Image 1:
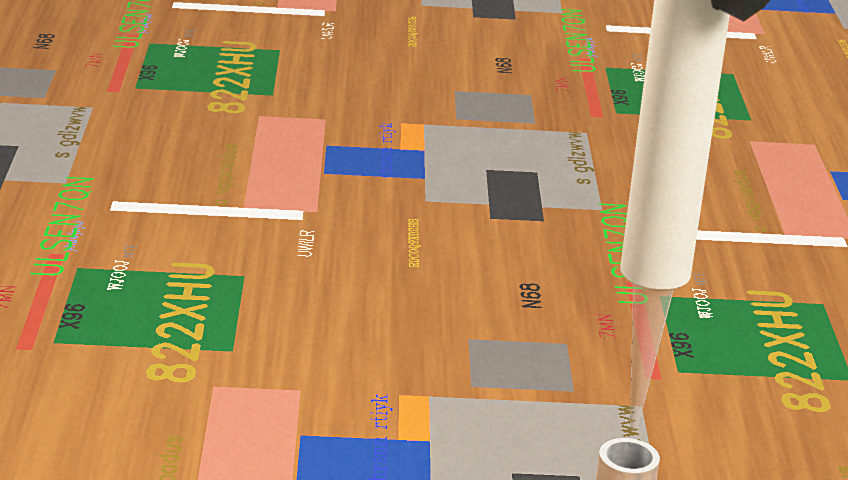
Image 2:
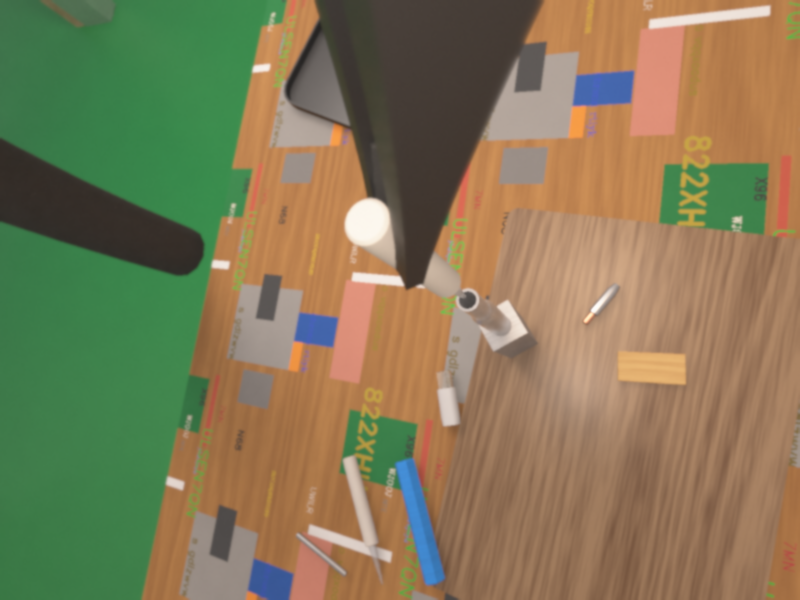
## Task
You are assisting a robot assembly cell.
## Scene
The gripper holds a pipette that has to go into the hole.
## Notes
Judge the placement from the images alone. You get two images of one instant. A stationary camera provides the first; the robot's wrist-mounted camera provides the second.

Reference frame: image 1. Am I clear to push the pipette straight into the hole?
Yes. It's lined up and straight, so guide it straight in.
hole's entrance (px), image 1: [629, 455]
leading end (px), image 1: [633, 427]
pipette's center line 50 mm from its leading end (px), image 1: [667, 187]
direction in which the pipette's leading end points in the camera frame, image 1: [-0.06, 0.88, 0.47]
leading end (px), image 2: [464, 296]
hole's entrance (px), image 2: [467, 300]
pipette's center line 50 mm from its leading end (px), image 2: [433, 273]
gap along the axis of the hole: 7 mm
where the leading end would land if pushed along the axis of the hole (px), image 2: [467, 299]
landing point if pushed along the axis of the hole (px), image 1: [629, 456]
